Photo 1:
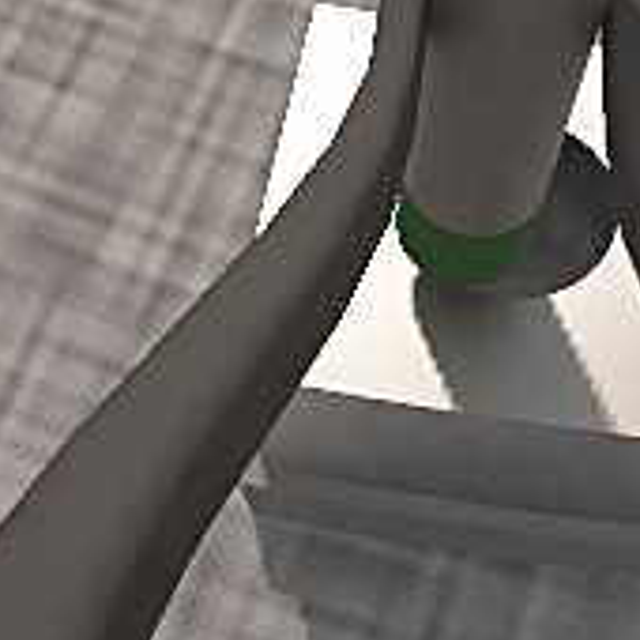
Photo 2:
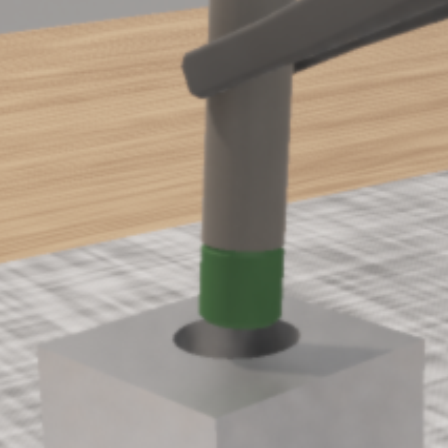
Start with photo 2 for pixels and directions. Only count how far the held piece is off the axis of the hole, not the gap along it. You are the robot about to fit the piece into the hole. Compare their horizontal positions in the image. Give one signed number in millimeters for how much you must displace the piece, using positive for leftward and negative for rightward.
+1 mm

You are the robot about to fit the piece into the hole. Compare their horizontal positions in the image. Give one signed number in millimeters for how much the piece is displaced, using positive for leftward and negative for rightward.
-1 mm

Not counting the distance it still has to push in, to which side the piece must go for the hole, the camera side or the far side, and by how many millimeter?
To the far side, 8 mm.

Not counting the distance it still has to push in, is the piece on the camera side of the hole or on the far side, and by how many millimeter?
On the camera side, 8 mm.

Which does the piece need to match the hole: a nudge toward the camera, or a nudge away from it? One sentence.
It needs a nudge away from the camera.

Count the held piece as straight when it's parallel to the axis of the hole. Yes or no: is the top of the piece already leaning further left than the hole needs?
no

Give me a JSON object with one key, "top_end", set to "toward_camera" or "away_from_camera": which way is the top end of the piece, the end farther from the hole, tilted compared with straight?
{"top_end": "away_from_camera"}
